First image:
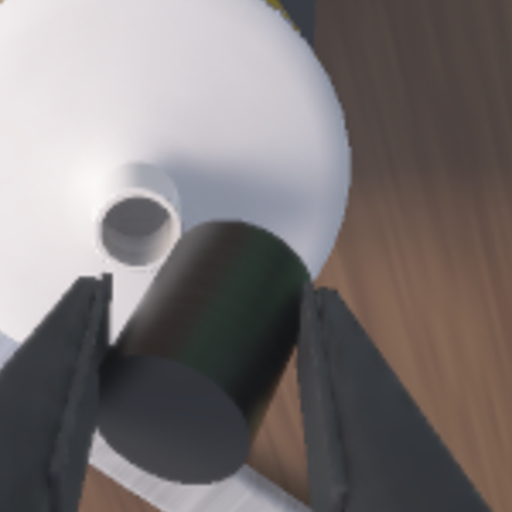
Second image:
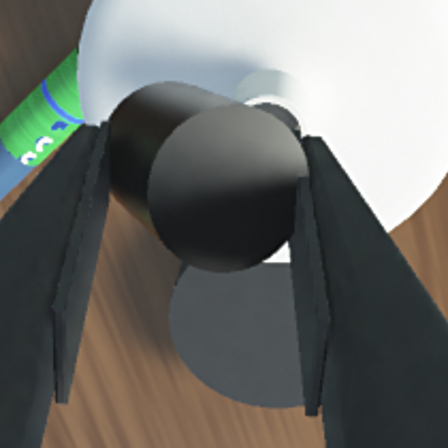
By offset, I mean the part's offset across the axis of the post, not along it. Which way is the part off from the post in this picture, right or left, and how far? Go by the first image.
Right, 11.7 mm

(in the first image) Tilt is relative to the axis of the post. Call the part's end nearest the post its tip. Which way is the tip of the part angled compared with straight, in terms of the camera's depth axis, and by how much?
Toward the camera, 11°

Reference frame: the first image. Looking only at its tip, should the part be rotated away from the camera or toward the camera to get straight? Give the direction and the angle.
Away from the camera, 11°

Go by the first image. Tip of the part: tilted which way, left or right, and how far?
25° to the right

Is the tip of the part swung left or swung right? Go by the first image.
It's swung right.

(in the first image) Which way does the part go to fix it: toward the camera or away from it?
Toward the camera, 3.6 mm.

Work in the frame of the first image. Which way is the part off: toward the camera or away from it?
Away from the camera, 3.6 mm.
